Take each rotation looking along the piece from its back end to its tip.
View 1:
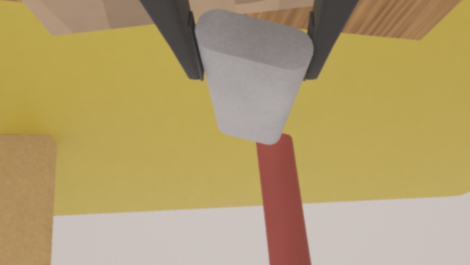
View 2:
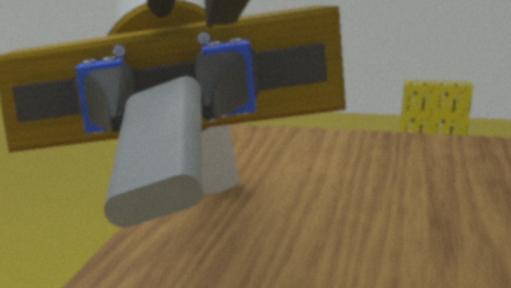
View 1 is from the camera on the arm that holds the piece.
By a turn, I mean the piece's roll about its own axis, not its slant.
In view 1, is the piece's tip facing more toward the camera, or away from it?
away

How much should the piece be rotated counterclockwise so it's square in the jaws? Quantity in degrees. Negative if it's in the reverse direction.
14
